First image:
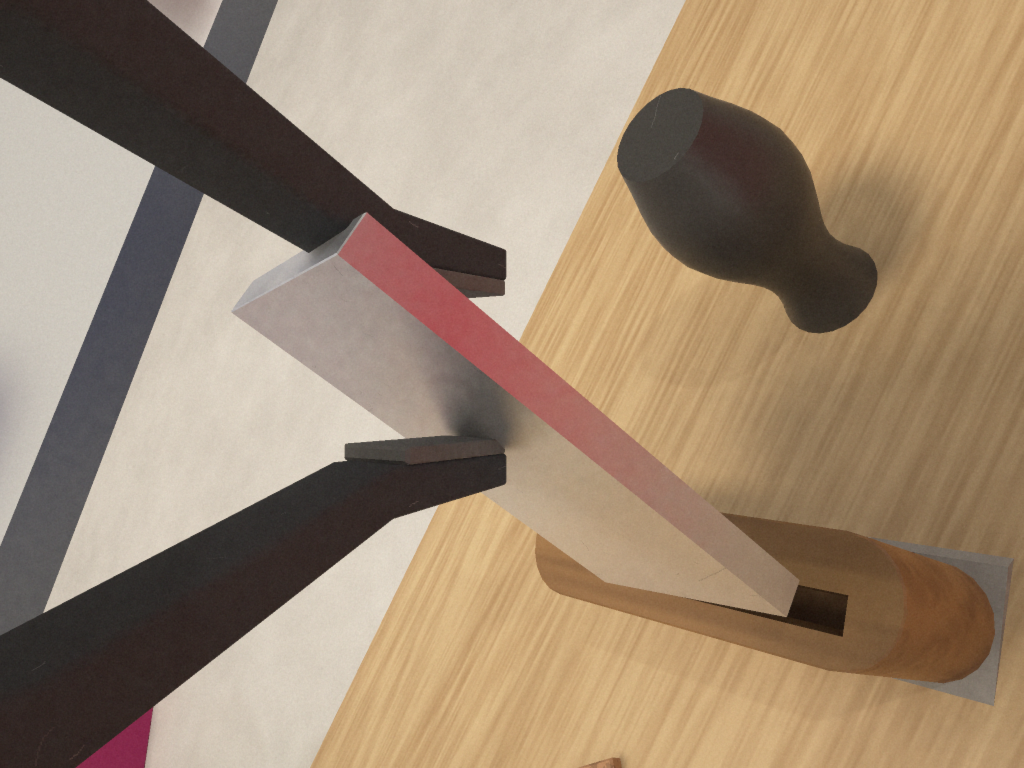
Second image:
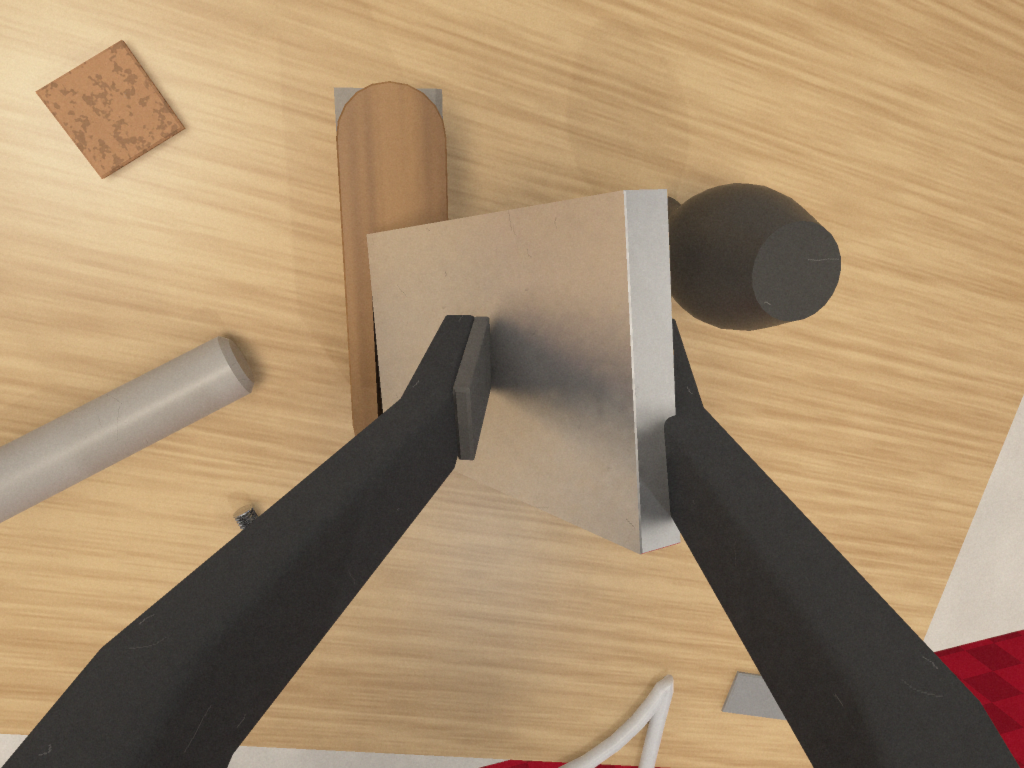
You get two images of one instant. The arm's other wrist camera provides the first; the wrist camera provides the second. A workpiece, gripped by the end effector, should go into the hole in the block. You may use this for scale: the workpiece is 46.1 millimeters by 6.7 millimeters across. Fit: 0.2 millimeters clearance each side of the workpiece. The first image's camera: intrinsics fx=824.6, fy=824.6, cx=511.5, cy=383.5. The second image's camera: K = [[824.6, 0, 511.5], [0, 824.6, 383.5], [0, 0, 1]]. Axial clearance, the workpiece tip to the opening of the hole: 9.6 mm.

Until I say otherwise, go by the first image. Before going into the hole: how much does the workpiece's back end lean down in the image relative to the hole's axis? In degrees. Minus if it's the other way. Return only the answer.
-20
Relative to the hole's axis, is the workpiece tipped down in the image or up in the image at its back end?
Up
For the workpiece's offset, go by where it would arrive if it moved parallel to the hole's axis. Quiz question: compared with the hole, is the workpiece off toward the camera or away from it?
Away from it
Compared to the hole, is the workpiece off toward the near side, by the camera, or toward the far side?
Toward the far side, 2 mm.
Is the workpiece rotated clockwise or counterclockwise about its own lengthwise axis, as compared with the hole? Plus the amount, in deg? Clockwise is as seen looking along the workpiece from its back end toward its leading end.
1° counterclockwise
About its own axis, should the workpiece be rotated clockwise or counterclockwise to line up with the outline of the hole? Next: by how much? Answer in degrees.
1° clockwise
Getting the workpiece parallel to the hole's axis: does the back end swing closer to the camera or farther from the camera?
Closer
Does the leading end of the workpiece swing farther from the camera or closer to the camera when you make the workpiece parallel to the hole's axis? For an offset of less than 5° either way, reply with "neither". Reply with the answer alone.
Farther
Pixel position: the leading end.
[692, 581]
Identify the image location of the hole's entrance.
[731, 589]
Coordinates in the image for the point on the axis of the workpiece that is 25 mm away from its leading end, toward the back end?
[605, 514]
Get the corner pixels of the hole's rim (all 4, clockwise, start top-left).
[642, 552], [848, 595], [842, 637], [636, 585]
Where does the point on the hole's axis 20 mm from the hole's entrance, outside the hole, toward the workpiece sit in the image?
[668, 577]
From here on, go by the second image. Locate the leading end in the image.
[390, 337]
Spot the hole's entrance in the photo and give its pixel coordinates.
[389, 337]
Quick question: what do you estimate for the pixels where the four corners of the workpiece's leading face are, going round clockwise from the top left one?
[366, 234], [394, 232], [412, 434], [385, 439]
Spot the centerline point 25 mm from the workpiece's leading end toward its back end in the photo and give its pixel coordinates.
[435, 343]
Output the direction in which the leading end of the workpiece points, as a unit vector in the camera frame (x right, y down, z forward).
[-0.49, -0.10, 0.87]
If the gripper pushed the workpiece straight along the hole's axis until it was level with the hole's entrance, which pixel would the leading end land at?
[388, 328]
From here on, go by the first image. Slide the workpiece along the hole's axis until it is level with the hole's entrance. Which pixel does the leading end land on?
[721, 587]
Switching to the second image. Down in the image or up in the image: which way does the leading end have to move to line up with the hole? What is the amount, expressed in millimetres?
2 mm down
